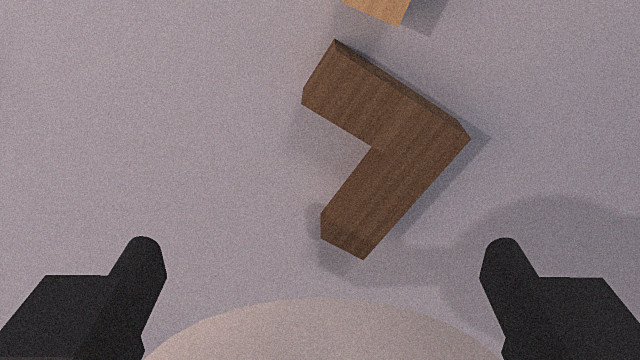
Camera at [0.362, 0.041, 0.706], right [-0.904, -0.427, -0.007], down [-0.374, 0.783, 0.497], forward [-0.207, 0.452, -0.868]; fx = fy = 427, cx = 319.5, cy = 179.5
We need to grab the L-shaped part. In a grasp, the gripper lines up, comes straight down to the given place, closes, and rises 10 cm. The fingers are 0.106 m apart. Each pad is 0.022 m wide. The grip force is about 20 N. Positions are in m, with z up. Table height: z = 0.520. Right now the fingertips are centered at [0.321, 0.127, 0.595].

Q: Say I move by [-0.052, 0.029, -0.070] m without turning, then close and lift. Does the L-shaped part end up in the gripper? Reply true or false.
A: false

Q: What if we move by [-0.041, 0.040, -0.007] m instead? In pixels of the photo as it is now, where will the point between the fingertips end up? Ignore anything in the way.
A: [371, 351]

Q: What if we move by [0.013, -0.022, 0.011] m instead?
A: [315, 218]

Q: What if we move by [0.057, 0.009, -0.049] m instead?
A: [190, 151]

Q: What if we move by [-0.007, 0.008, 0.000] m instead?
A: [331, 283]

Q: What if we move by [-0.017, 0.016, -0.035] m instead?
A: [342, 245]

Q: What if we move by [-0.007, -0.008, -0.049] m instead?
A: [344, 177]

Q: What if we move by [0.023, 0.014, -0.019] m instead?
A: [252, 233]

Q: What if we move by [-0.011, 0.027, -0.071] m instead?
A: [319, 211]
